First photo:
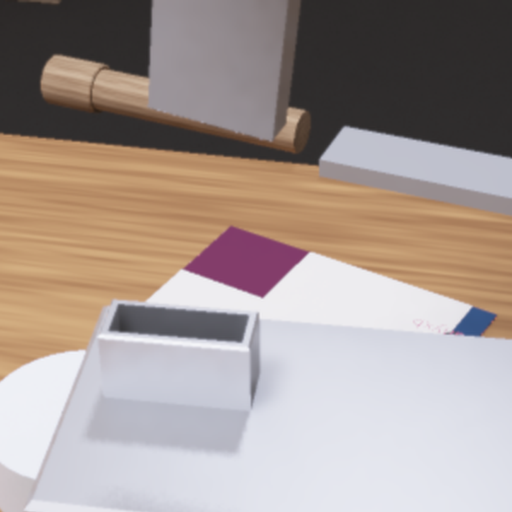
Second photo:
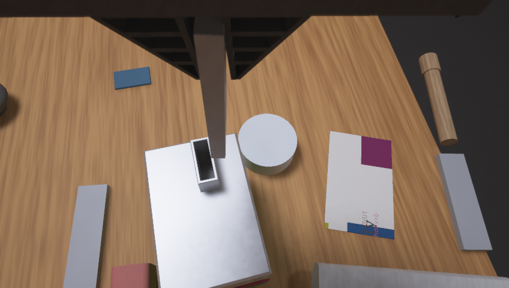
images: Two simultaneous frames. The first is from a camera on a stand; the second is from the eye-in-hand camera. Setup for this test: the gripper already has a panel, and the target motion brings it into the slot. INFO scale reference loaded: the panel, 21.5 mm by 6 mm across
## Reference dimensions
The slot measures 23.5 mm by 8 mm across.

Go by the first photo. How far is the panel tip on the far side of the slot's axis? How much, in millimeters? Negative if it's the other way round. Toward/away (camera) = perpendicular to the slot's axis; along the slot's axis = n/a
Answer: 8
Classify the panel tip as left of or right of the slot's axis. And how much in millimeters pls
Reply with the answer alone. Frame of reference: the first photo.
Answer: 8 mm right
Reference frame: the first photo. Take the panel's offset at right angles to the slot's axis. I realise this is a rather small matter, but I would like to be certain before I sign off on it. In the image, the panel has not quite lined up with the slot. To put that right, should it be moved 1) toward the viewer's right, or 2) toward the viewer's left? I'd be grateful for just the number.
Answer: 2
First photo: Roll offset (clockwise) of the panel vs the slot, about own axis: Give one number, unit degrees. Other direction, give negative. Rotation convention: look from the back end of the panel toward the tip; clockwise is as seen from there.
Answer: 13
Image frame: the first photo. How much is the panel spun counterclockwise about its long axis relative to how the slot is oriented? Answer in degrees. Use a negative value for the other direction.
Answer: -13
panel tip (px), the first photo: x=216, y=116
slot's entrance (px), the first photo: x=179, y=323
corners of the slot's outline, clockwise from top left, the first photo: x=118, y=303, x=250, y=314, x=242, y=343, x=107, y=331
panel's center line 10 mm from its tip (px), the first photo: x=221, y=59
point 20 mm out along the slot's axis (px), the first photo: x=173, y=225
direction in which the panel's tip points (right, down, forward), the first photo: [-0.04, 0.75, 0.66]
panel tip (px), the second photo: x=219, y=135
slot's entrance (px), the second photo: x=203, y=159
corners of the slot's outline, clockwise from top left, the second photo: x=192, y=141, x=207, y=138, x=215, y=177, x=200, y=181
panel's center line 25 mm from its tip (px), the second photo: x=217, y=109
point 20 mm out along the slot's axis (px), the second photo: x=199, y=142
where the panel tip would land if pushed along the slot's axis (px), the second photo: x=223, y=165
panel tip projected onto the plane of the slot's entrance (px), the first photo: x=222, y=293
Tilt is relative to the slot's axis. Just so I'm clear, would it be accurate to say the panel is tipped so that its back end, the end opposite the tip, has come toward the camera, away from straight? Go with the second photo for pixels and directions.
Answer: Yes
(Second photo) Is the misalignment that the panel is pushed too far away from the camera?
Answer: No
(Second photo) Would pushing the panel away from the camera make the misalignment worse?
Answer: No
